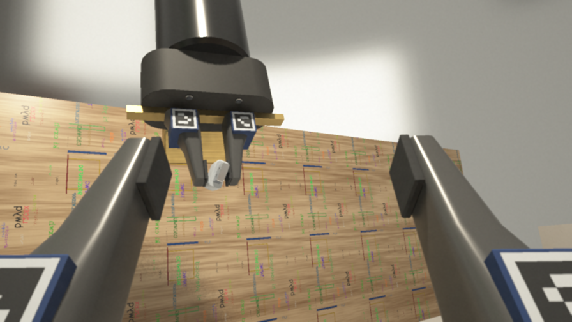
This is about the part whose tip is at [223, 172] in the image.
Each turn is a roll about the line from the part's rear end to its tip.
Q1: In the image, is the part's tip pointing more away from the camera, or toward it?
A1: toward
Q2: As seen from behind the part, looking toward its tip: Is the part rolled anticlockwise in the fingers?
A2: yes
